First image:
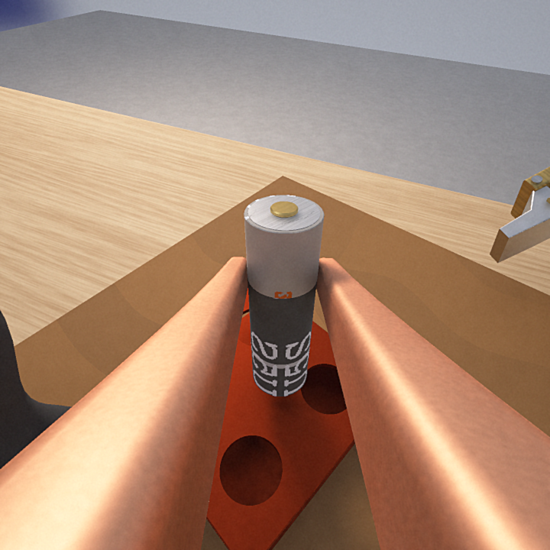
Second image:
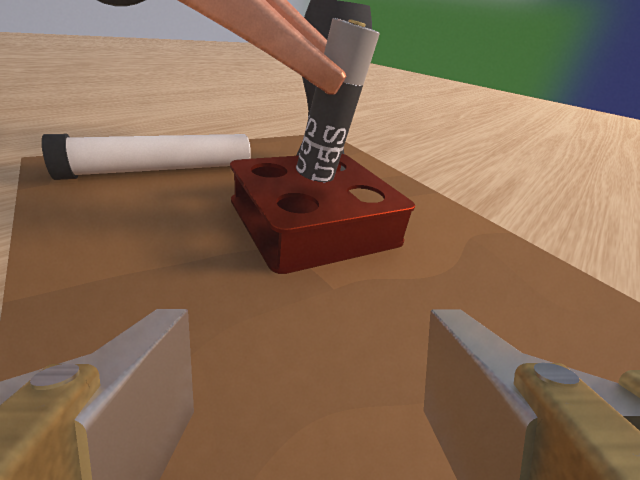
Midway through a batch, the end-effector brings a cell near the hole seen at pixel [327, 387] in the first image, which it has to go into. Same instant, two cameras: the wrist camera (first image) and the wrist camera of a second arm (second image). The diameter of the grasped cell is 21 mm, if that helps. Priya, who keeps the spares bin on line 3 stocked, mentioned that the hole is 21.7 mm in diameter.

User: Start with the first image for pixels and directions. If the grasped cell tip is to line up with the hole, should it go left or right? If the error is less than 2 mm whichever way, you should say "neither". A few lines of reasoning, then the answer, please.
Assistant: Tip at x=279, y=372, hole at x=327, y=387
Gap along the axis ≈ 9.1 mm
Pushed straight in, it lands at x=278, y=383
Its miss has a component of 48.2 px left
Scale that way ≈ 2.47 px/mm
Offset = 48.2 / 2.47 = 19.5 mm
Answer: Right
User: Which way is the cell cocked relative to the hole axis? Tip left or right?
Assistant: Right
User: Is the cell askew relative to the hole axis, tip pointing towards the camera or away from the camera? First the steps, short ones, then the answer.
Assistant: If it were straight, the cell would be seen about 27° from end-on
It's seen about 35° from end-on
Its top leans 35 - 27 = 8° away from the camera, so its tip points towards the camera
Answer: Towards
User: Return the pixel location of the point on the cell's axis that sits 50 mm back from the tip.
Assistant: x=282, y=271
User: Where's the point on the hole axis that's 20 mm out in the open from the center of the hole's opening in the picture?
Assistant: x=335, y=363
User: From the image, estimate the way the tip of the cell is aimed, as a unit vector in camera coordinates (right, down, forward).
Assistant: [-0.01, 0.78, 0.62]
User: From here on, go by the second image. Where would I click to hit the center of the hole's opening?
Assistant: x=297, y=202
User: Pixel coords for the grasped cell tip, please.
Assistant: x=315, y=173
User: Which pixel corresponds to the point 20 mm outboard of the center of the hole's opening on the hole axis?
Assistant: x=301, y=165
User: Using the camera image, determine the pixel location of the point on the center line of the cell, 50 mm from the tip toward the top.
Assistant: x=342, y=74
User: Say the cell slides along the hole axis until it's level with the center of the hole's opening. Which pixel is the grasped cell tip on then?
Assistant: x=313, y=188
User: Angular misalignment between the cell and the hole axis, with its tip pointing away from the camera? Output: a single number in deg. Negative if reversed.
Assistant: 1
